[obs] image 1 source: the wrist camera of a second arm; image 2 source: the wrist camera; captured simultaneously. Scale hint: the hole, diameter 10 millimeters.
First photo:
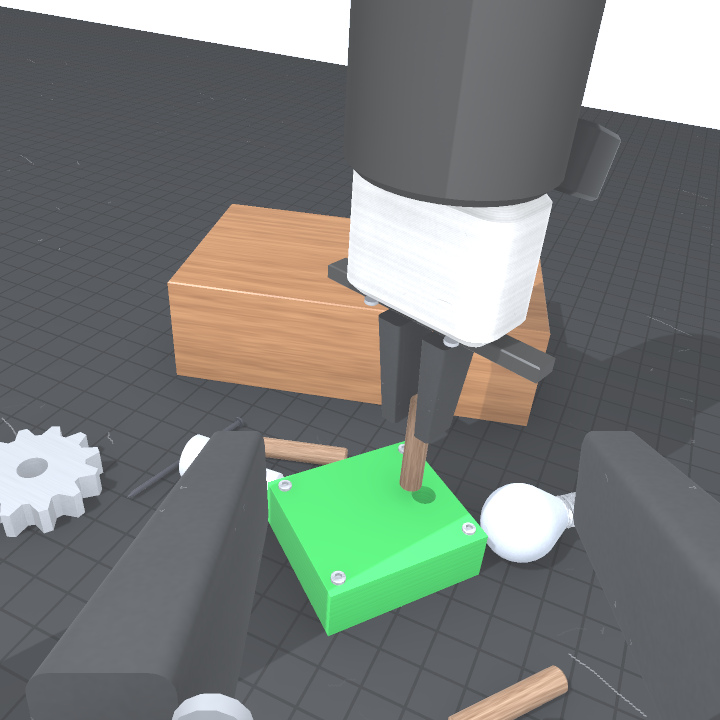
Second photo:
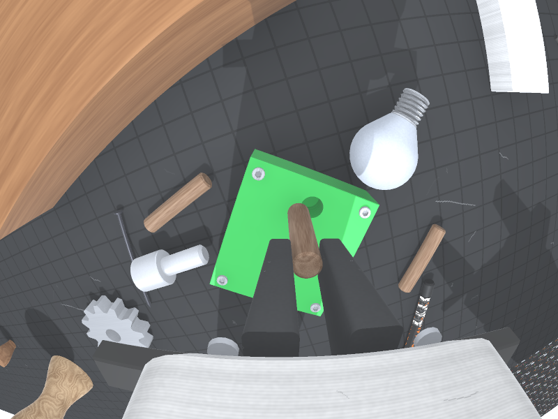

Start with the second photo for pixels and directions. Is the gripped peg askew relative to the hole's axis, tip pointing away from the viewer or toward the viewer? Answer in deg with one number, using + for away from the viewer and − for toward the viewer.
0
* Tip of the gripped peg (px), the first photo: (410, 484)
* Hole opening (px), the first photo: (423, 494)
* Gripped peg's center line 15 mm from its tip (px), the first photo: (414, 457)
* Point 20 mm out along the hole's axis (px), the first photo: (429, 458)
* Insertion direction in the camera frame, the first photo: [-0.06, 0.82, 0.57]
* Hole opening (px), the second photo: (312, 207)
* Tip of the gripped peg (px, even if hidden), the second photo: (298, 212)
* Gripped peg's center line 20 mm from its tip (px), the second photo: (301, 232)
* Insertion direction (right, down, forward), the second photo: [0.00, -0.35, 0.94]
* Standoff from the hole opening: 2.3 mm
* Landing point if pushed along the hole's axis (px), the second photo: (297, 210)
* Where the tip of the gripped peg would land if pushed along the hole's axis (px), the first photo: (409, 488)
